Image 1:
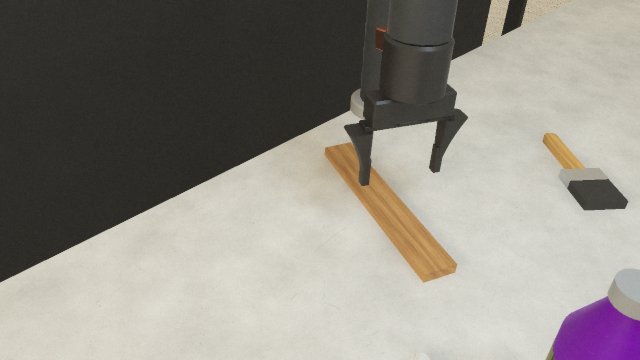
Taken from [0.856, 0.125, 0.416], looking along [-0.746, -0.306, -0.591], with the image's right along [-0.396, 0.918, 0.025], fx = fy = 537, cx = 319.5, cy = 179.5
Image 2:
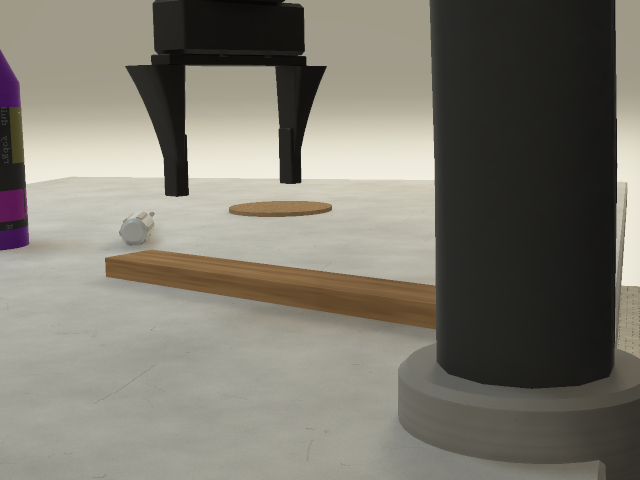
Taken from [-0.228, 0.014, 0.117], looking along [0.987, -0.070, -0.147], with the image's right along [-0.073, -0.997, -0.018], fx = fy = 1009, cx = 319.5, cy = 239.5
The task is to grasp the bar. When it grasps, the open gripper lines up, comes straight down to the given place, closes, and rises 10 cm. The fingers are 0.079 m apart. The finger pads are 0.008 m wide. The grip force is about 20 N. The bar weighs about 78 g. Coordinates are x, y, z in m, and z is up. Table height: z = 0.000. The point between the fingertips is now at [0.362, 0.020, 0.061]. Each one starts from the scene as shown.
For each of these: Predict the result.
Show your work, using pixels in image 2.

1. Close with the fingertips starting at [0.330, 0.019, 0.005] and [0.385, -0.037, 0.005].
Open fingertips: [241, 293] and [332, 273]
Their height above the table: 0.005 m
Way in: clear.
The fingers overlap it by 0.008 m from their tips.
Width at the pads: 0.039 m
Once gripped, the pads press on it head-on.
Weight: about 78 g
Center of mass: [275, 283], 0.002 m horizontally from the middle of where it's gripped
The pads can hold that.
Answer: It's held firmly, and lifts cleanly.

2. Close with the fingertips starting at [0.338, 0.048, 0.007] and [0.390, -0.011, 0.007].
Open fingertips: [190, 288] and [290, 269]
Their height above the table: 0.007 m
Way in: clear.
The fingers overlap it by 0.006 m from their tips.
Width at the pads: 0.039 m
Once gripped, the pads press on it about 5° from head-on.
Weight: about 78 g
Center of mass: [275, 283], 0.024 m horizontally from the middle of where it's gripped
The pads can hold that.
Answer: It's held firmly, and lifts cleanly.

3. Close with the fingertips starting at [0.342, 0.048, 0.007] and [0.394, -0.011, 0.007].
Open fingertips: [190, 287] and [289, 268]
Their height above the table: 0.007 m
Way in: clear.
The fingers overlap it by 0.006 m from their tips.
Width at the pads: 0.039 m
Once gripped, the pads press on it about 5° from head-on.
Weight: about 78 g
Center of mass: [275, 283], 0.028 m horizontally from the middle of where it's gripped
The pads can hold that.
Answer: It's held firmly, and lifts cleanly.

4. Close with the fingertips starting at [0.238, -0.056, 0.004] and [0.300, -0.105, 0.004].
Open fingertips: [398, 328] and [471, 299]
Their height above the table: 0.004 m
Way in: clear.
The fingers overlap it by 0.009 m from their tips.
Width at the pads: 0.039 m
Once gripped, the pads press on it about 5° from head-on.
Weight: about 78 g
Center of mass: [275, 283], 0.113 m horizontally from the middle of where it's gripped
The pads can hold that.
Answer: It's held firmly, and lifts cleanly.

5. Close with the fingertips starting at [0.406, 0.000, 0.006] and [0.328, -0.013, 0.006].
Open fingertips: [271, 267] and [298, 290]
Their height above the table: 0.006 m
Way in: a finger hits the bar at [293, 282].
Answer: A finger hits the bar on the way in.
